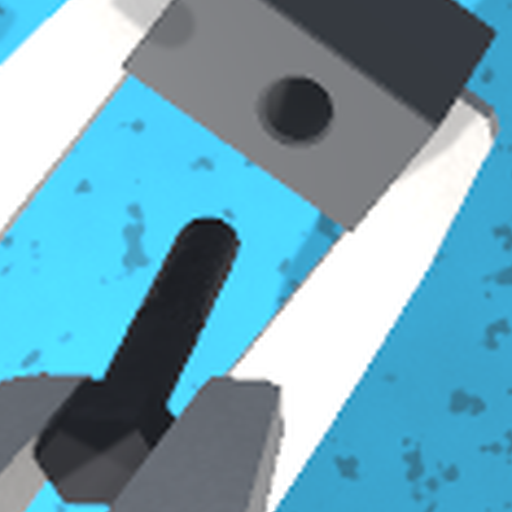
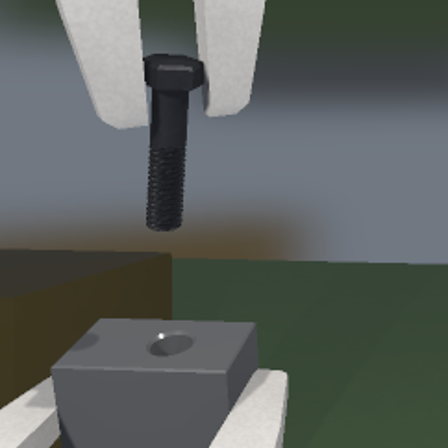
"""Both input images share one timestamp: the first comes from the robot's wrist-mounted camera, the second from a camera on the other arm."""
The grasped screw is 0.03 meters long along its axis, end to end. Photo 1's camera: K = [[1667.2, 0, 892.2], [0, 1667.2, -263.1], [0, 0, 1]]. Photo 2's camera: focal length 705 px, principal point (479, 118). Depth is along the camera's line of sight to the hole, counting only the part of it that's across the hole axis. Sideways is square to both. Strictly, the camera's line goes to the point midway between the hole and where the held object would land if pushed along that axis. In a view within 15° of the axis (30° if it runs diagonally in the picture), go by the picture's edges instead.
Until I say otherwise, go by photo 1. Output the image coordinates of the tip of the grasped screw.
(209, 242)
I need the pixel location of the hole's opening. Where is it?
(296, 110)
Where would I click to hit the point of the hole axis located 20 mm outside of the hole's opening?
(225, 195)
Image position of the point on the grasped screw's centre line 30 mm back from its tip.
(100, 461)
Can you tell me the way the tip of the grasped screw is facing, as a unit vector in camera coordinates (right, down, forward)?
[-0.10, -0.29, 0.95]
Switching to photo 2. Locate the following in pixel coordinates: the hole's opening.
(171, 342)
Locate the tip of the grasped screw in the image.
(164, 224)
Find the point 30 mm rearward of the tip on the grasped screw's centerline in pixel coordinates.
(172, 60)
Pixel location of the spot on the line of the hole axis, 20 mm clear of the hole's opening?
(161, 245)
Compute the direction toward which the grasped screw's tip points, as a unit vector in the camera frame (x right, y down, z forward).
[-0.16, 0.95, 0.26]
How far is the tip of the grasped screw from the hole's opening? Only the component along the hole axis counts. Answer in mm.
24.9 mm
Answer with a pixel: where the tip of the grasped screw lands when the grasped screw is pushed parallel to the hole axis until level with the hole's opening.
(175, 348)
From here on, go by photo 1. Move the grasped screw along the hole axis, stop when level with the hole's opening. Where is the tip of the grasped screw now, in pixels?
(299, 130)
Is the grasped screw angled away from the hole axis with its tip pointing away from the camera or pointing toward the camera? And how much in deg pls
0°
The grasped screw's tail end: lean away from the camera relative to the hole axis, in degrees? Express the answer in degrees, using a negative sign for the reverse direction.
0
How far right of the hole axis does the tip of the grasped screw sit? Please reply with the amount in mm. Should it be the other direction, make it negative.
1.6
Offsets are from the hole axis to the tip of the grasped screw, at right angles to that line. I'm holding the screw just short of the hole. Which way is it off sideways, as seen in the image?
Right.
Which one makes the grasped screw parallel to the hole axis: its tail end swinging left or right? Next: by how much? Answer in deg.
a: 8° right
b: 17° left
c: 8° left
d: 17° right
c
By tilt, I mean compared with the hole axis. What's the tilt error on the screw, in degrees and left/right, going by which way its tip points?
8° left
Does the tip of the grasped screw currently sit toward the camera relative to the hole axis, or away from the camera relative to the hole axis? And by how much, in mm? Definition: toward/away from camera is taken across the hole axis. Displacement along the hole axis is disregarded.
away, 1.7 mm
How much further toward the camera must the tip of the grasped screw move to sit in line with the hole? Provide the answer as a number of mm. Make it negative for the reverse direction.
1.7
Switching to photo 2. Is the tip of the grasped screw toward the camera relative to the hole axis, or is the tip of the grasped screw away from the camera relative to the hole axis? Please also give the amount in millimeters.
toward, 2.3 mm
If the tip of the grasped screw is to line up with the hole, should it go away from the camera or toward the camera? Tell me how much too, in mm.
away, 2.3 mm
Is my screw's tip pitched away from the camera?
Yes.
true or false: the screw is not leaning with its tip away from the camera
false
